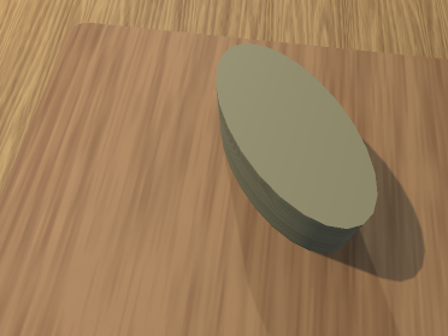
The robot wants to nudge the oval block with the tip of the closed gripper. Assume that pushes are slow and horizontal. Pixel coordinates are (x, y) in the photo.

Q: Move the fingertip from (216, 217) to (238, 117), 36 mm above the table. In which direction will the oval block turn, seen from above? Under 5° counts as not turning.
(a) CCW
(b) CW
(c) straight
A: b
